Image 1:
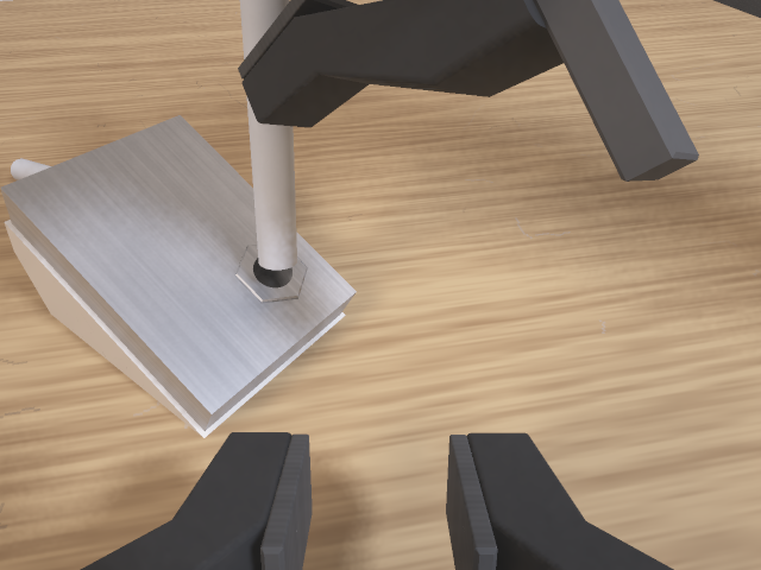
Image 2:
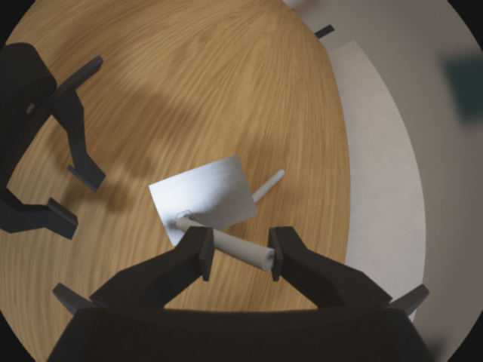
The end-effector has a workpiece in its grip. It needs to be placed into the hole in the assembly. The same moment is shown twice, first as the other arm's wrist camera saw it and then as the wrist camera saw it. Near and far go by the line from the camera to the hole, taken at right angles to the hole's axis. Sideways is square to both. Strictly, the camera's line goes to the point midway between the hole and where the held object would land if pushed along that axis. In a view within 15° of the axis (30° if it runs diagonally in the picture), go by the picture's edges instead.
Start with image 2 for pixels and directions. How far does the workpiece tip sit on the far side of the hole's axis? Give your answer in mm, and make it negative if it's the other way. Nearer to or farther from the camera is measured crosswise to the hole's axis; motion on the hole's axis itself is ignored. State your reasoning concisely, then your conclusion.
Image 2: tip at [181, 223], hole at [186, 222]
Image 1: tip at [278, 261], hole at [273, 270]
Let g be the gap along the axis, d the offset away from image 2's camera, and s the offset to the right in image 2
s ≈ -2.8 mm
In image 2 it looks 2.1 mm out along the axis: 0.28 g + 0.96 d + 0.04 s = 2.1
In image 1 it looks 2.6 mm out along the axis: 0.54 g + 0.19 d + 0.82 s = 2.6
Solving: g = 9.2 mm, d = -0.4 mm
So: -0.4
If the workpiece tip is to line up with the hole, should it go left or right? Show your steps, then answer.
Tip at [181, 223], hole at [186, 222]
Gap along the axis ≈ 9.1 mm
Pushed straight in, it lands at [183, 220]
Its miss has a component of 3.6 px left
Scale that way ≈ 1.31 px/mm
Offset = 3.6 / 1.31 = 2.7 mm
So: right
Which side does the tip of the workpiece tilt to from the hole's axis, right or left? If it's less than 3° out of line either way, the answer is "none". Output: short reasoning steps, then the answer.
Tip at [181, 223]
50 mm back along its center line: [228, 244]
If it were straight, that would be at [165, 251]
The difference has a component of 54.2 px right
At about 2.21 px/mm, that's 54.2 / 2.21 = 24.5 mm
Its back end leans asin(24.5 / 50) = 29° that way, so its tip points left
So: left
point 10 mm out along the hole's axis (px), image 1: [281, 250]
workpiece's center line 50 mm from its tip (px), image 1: [266, 39]
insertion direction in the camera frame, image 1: [-0.37, 0.48, 0.80]
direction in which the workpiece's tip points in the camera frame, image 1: [-0.05, 0.87, 0.49]
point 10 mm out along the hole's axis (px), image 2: [184, 225]
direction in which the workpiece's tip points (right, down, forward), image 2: [-0.71, -0.01, 0.70]
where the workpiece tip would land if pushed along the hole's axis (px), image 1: [270, 279]
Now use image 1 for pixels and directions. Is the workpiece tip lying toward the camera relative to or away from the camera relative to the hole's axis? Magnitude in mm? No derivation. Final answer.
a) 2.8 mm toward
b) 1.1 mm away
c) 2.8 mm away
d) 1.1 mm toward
a
